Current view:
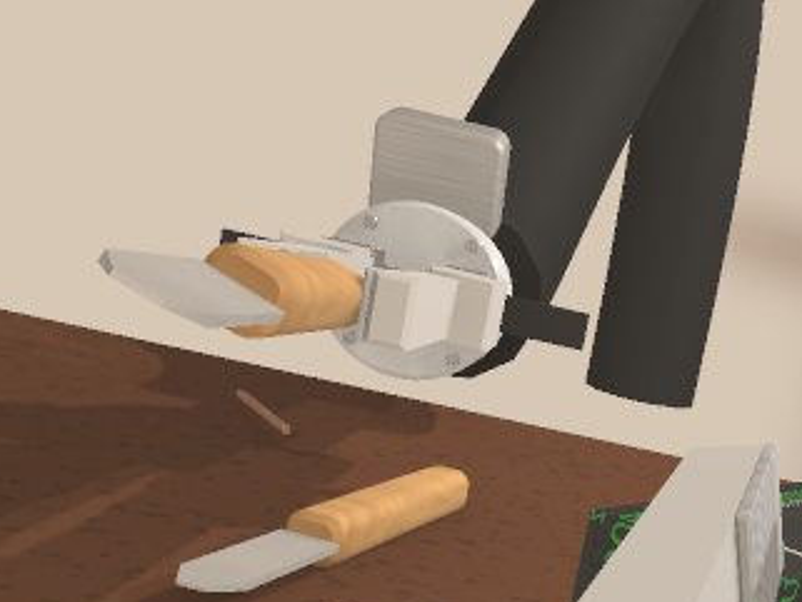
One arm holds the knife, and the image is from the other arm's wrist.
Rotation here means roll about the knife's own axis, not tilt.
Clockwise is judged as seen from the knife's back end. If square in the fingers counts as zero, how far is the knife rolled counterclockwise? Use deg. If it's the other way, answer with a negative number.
22
